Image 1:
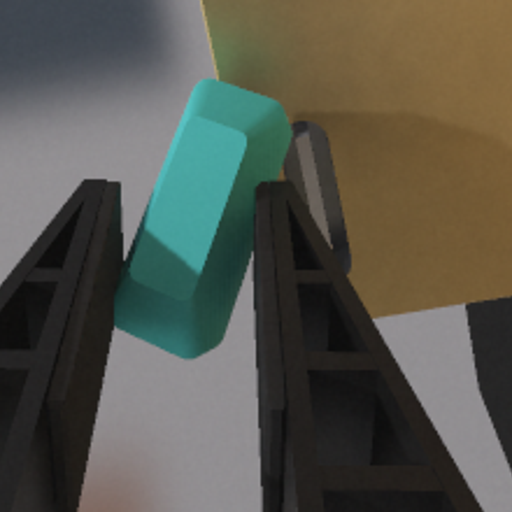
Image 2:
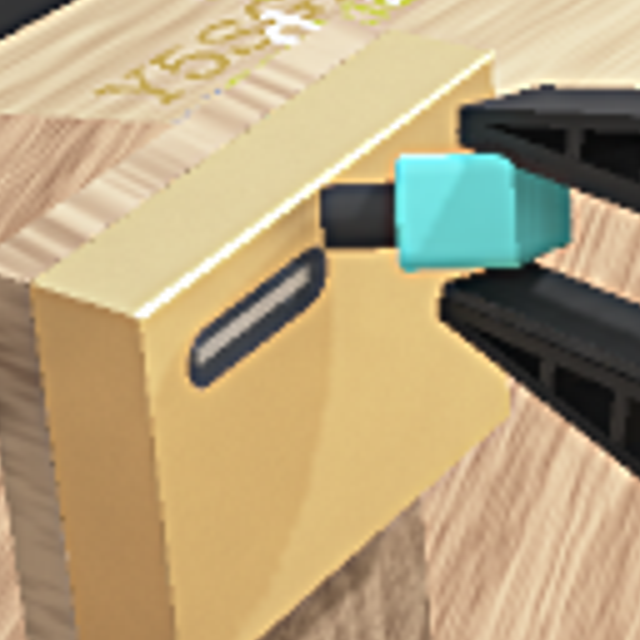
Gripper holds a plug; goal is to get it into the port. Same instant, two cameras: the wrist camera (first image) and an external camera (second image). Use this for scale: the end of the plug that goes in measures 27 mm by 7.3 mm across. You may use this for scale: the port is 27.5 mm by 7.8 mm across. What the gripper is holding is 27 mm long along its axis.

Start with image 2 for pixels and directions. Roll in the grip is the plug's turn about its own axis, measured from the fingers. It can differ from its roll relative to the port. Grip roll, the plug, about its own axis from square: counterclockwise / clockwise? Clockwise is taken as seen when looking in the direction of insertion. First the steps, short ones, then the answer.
Across its leading end, its midline runs from (328, 186) to (331, 250)
Square in the fingers, that would run from (327, 188) to (332, 248)
So it's rolled about 21° clockwise
Final answer: Clockwise
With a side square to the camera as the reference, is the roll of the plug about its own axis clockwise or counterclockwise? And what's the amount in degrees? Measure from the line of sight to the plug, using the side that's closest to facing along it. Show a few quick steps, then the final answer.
Across its leading end, its midline runs from (328, 186) to (331, 250)
Square to the camera, that would run from (328, 186) to (331, 250)
So it's rolled about 0°
Final answer: 0 degrees
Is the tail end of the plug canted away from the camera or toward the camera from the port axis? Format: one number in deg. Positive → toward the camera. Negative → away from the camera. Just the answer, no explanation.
-27
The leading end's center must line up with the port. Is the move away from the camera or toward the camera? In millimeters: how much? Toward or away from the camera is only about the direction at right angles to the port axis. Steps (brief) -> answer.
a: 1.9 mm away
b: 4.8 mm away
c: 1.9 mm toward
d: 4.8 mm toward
Image 2: leading end at (330, 218), port at (259, 316)
Image 1: leading end at (225, 221), port at (315, 203)
Let g be the gap along the axis, d the offset away from image 2's camera, and s the offset downward in image 2
s ≈ -13.0 mm
In image 2 it looks 4.3 mm out along the axis: 0.84 g + 0.54 d + 0.01 s = 4.3
In image 1 it looks 0.6 mm out along the axis: 0.45 g - 0.73 d + 0.51 s = 0.6
Solving: g = 8.3 mm, d = -4.8 mm
Final answer: b
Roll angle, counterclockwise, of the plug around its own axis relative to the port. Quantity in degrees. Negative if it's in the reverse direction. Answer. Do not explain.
-30
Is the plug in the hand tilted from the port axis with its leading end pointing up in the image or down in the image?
Down
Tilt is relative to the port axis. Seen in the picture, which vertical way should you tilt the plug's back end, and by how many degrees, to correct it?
Down, 19°
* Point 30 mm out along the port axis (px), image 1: (336, 327)
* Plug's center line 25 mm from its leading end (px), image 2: (555, 208)
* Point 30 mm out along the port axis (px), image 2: (480, 384)
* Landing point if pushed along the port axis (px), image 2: (270, 202)
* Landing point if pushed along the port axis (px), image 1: (228, 194)
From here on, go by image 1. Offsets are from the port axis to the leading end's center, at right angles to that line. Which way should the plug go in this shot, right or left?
It should go right.
